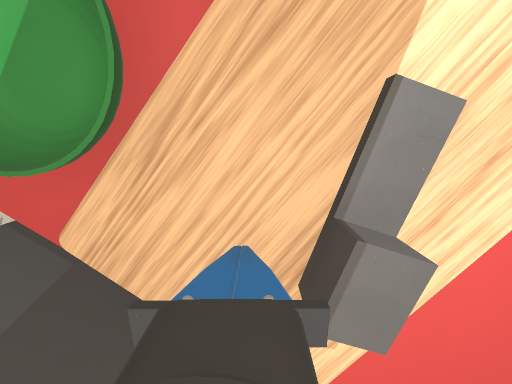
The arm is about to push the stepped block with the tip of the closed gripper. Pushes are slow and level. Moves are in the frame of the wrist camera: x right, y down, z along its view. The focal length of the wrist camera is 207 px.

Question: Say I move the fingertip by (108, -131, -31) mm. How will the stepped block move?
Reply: It slides along with almost no turn.

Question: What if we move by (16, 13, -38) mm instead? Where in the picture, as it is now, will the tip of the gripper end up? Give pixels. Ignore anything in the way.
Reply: (264, 288)
